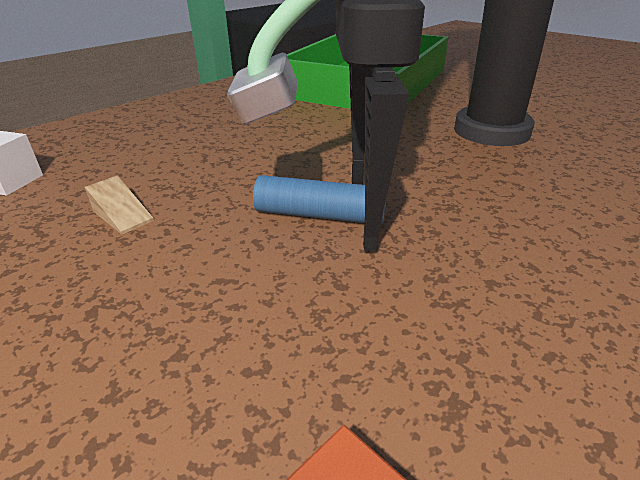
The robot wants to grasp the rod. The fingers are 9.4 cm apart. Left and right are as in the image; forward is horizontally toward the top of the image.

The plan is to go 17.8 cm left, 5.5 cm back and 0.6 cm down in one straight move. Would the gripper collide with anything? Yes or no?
Yes
